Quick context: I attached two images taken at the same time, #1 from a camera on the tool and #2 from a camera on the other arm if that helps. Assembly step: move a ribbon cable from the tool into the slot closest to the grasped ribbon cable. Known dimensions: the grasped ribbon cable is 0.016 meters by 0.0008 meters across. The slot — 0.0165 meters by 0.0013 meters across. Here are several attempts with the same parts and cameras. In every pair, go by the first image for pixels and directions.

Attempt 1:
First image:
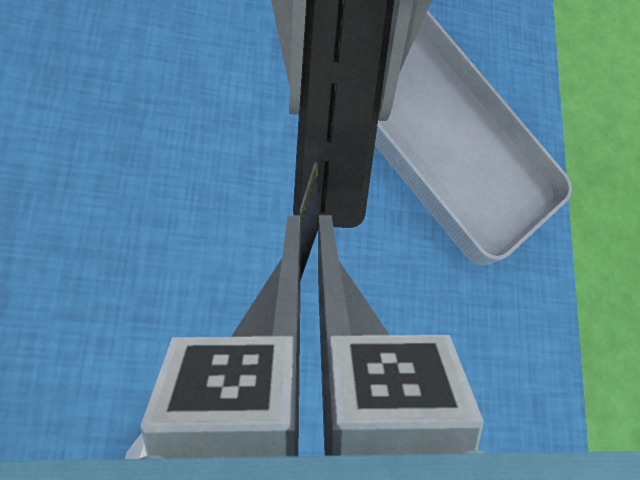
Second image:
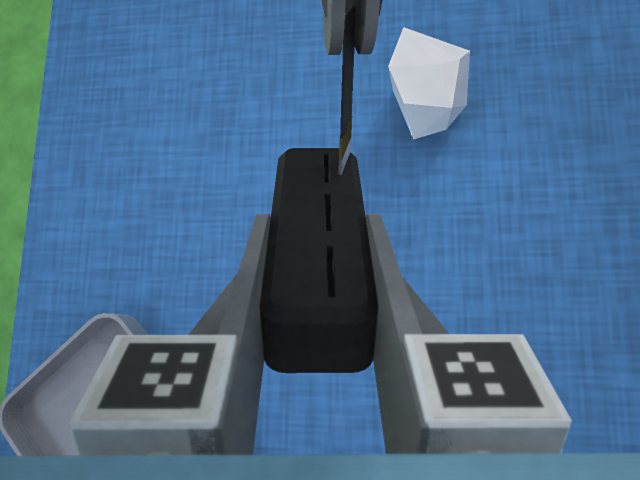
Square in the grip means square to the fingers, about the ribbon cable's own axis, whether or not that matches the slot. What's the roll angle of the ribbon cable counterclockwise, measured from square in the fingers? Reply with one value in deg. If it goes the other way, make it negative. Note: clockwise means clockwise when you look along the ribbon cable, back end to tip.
-16.0
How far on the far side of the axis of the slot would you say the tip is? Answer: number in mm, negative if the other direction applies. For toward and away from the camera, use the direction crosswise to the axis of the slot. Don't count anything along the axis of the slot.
-1
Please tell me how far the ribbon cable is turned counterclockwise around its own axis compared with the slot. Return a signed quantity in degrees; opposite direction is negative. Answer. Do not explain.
-11.9
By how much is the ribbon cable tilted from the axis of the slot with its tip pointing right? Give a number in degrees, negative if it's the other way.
0.3
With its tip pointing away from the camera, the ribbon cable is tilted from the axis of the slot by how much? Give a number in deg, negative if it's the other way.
-2.1
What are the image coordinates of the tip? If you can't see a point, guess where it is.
(308, 186)

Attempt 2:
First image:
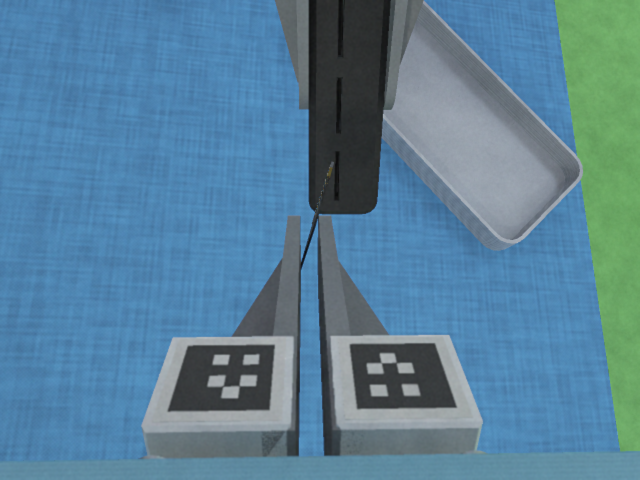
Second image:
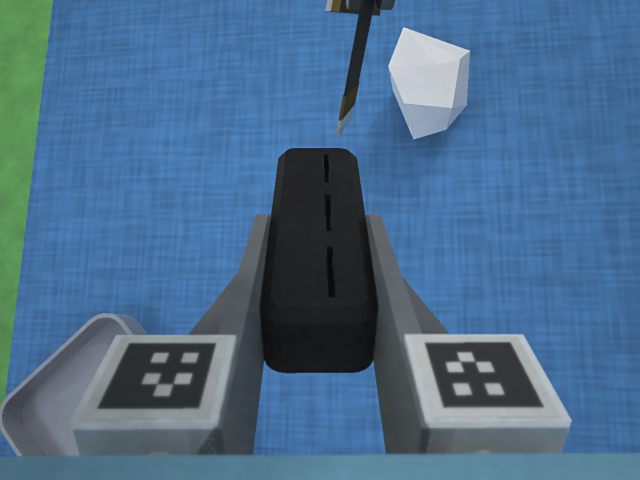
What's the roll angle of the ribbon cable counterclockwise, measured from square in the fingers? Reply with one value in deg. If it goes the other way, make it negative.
-15.6
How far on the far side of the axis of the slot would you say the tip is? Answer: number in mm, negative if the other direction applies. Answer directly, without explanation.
-3
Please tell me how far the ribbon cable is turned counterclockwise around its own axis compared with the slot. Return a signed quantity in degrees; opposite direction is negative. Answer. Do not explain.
-15.8
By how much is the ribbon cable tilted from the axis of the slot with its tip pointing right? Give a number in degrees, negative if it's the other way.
9.3
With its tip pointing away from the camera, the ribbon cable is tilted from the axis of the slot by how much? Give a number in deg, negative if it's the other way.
-2.4
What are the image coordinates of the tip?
(324, 185)
